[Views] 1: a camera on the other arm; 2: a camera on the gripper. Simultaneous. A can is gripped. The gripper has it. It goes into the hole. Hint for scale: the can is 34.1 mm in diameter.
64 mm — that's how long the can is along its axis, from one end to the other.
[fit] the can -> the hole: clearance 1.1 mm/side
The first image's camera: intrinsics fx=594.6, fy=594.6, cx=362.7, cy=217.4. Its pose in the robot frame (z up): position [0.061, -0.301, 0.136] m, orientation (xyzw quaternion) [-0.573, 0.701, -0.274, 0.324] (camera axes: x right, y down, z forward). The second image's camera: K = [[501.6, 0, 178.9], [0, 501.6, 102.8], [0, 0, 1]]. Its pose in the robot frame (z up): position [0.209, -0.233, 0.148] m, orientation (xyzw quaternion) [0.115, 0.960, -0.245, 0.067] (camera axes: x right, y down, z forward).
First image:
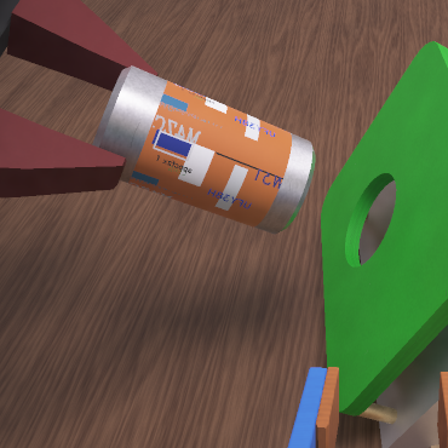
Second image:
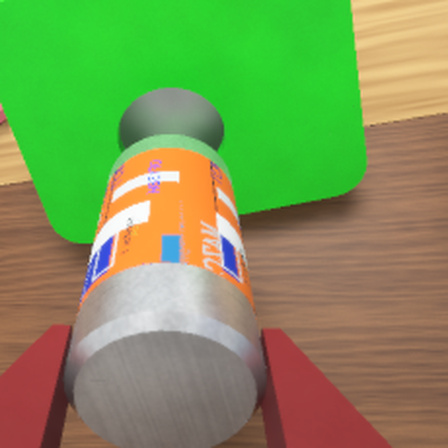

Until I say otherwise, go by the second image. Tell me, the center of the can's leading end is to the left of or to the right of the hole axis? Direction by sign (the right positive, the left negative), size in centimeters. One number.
0.02

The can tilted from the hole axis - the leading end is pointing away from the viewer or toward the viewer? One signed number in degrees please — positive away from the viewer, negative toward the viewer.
0.0
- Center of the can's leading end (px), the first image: [295, 189]
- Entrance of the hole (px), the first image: [369, 219]
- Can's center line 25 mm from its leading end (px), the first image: [226, 162]
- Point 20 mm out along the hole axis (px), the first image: [320, 200]
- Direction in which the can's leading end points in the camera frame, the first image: [0.86, 0.33, 0.38]
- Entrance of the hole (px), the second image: [171, 137]
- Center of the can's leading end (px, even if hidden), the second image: [170, 184]
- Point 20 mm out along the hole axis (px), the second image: [170, 168]
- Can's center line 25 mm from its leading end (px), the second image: [168, 243]
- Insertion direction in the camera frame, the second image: [0.01, -0.40, 0.92]
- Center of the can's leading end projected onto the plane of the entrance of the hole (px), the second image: [172, 135]
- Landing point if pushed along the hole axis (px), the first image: [370, 218]
